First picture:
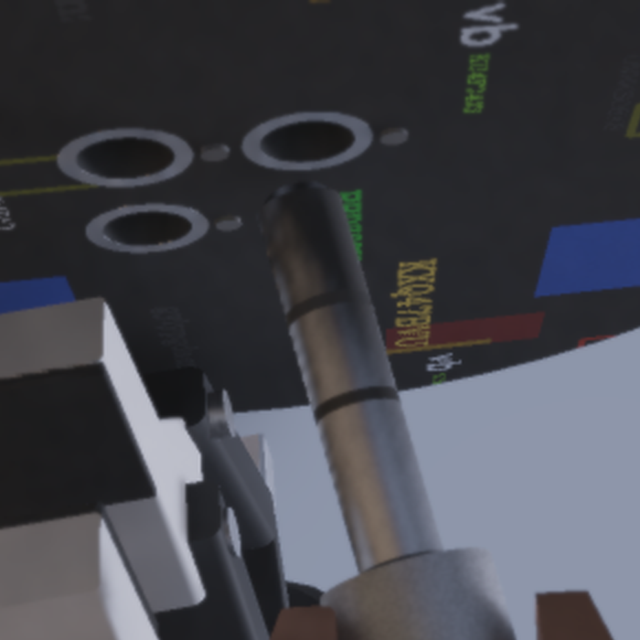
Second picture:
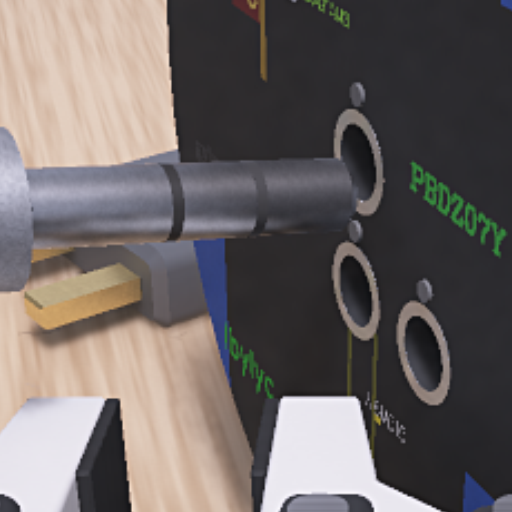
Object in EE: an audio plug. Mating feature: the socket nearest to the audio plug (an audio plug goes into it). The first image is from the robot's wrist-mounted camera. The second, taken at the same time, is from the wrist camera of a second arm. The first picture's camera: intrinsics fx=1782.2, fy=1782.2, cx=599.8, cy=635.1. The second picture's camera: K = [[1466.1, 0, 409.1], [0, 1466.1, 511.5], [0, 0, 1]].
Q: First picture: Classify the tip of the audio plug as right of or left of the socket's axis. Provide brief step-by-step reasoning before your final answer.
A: Tip at [295, 196], socket at [307, 141]
Gap along the axis ≈ 2.8 mm
Pushed straight in, it lands at [290, 160]
Its miss has a component of 19.2 px left
Scale that way ≈ 13.7 px/mm
Offset = 19.2 / 13.7 = 1.4 mm
Answer: Left
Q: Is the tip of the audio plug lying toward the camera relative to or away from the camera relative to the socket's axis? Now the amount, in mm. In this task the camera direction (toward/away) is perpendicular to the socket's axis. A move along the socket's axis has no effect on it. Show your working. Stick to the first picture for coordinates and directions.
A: The first picture: tip at [295, 196], socket at [307, 141]
The second picture: tip at [345, 194], socket at [358, 162]
Let g be the gap along the axis, d the offset away from the first picture's camera, and s the offset to the right in the first picture
s ≈ -1.4 mm
In the first picture it looks 3.8 mm out along the axis: 0.91 g + 0.42 d = 3.8
In the second picture it looks 1.6 mm out along the axis: 0.9 g - 0.39 d - 0.18 s = 1.6
Solving: g = 2.8 mm, d = 3.0 mm
Answer: Away, 3.0 mm
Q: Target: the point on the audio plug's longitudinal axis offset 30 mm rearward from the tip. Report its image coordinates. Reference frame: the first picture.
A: [406, 577]
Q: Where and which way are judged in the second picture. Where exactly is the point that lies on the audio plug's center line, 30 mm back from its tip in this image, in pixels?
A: [8, 210]
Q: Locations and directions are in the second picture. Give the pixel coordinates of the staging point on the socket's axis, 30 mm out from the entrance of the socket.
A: [33, 222]
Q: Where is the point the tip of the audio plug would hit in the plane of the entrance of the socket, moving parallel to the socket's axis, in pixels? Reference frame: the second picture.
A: [373, 189]
